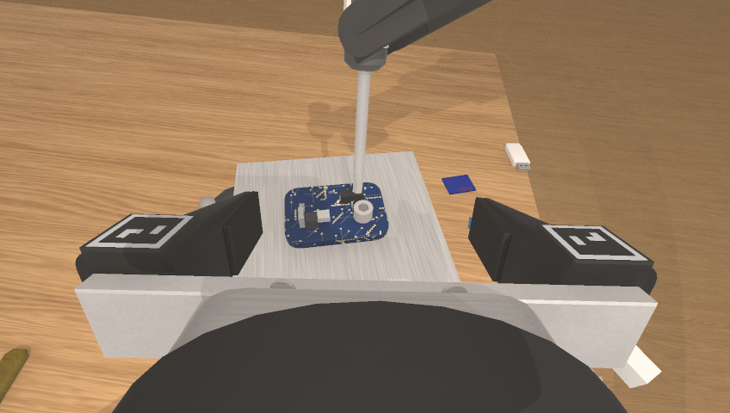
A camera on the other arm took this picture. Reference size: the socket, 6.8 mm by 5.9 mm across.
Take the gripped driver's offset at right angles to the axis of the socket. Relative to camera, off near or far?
Far

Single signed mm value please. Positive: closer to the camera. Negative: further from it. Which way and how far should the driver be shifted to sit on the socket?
6.1

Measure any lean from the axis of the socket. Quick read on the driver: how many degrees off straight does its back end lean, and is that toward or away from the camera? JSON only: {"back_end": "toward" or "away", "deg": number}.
{"back_end": "away", "deg": 19}

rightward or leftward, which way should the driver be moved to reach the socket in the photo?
rightward
